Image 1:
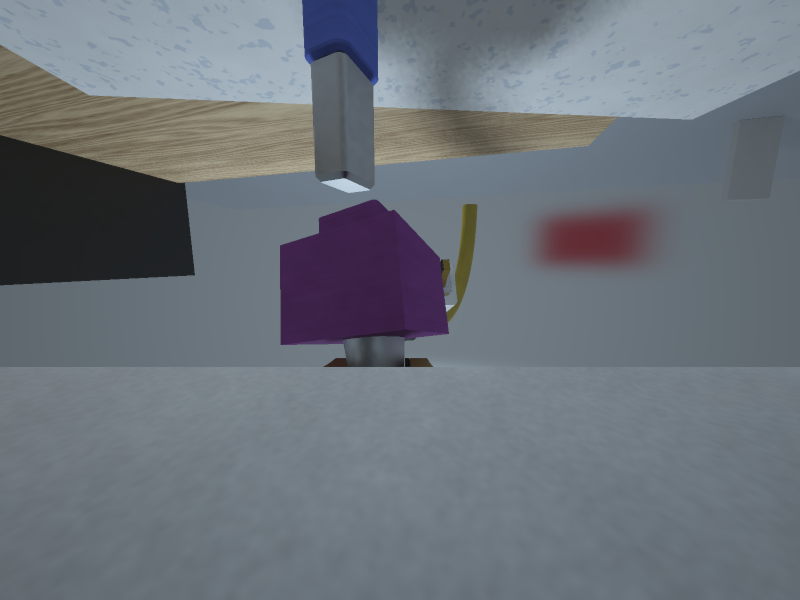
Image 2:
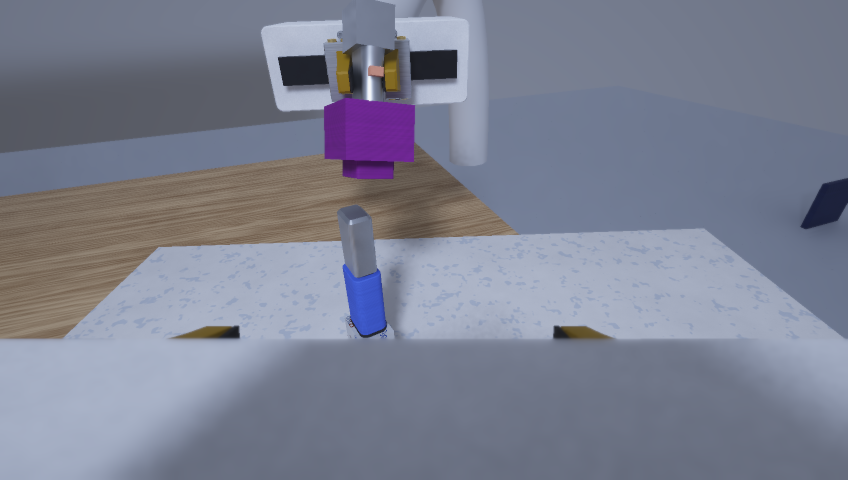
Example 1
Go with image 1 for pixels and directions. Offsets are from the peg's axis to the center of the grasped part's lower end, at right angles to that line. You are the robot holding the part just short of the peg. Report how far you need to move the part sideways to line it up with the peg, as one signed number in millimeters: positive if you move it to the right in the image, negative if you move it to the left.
-8 mm
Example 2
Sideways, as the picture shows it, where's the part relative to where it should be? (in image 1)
Too far right
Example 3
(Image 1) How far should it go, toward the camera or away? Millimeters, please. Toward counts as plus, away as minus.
-12 mm
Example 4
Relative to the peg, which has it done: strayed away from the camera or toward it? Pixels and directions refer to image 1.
toward
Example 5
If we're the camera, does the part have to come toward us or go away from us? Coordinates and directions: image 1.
away from us
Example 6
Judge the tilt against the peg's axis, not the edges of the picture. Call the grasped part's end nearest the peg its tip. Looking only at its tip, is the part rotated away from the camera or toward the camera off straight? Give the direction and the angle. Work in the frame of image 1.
Away from the camera, 20°
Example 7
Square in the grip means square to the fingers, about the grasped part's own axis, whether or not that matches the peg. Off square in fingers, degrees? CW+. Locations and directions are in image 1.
-24°
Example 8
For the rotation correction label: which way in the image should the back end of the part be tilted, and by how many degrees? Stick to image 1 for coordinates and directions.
Left, 2°
